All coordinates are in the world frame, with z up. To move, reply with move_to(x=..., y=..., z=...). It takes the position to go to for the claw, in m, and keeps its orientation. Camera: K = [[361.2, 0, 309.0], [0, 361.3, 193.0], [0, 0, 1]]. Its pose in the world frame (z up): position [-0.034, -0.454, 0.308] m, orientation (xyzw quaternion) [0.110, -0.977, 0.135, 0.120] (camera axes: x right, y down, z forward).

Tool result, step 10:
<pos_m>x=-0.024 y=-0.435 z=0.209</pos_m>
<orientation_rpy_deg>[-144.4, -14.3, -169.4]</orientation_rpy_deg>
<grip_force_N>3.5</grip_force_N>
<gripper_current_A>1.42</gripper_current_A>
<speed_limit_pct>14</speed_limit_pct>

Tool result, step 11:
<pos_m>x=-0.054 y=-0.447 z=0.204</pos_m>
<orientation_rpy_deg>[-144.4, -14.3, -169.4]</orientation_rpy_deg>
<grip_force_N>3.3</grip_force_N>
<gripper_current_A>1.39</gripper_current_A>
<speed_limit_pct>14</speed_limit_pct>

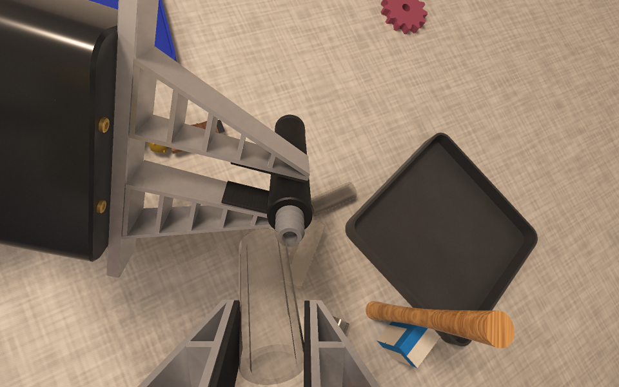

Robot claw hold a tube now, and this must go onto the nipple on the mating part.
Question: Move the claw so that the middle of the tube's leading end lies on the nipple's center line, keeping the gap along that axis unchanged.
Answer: move_to(x=-0.063, y=-0.449, z=0.206)

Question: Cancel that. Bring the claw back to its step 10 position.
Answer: move_to(x=-0.024, y=-0.435, z=0.209)

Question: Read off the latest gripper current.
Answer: 1.39 A
